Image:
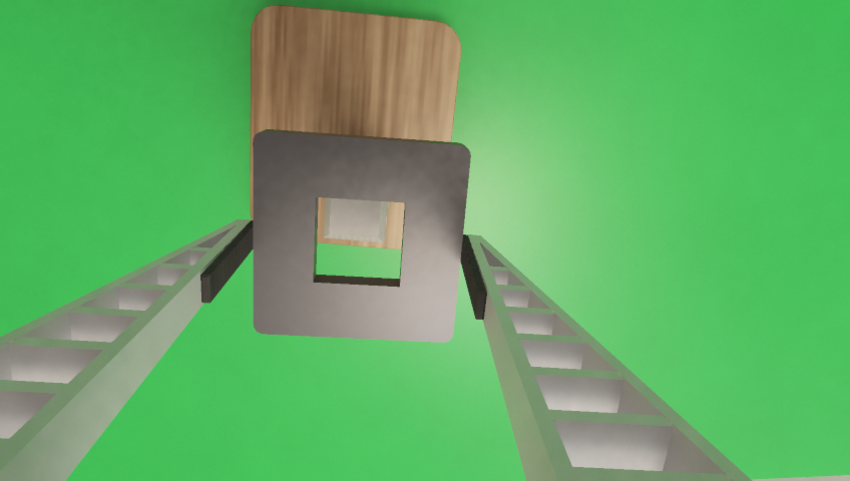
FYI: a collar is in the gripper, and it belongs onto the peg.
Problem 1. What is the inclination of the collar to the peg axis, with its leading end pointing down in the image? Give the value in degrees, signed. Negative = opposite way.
2

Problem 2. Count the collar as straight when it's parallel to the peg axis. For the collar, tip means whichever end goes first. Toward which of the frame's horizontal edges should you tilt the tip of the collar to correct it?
Toward the top edge

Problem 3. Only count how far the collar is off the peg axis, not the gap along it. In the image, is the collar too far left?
No

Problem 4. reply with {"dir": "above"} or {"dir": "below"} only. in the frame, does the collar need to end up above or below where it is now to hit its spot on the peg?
{"dir": "below"}

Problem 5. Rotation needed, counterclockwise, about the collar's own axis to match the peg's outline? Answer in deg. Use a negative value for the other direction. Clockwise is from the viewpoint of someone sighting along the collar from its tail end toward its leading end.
-1
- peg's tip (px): (355, 212)
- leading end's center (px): (359, 236)
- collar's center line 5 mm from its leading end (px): (359, 242)
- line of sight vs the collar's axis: 16°
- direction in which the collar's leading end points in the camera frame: [-0.05, -0.27, 0.96]
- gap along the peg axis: 44.8 mm
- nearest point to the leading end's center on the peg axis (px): (340, 259)
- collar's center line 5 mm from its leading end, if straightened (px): (358, 242)
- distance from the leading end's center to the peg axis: 7.9 mm
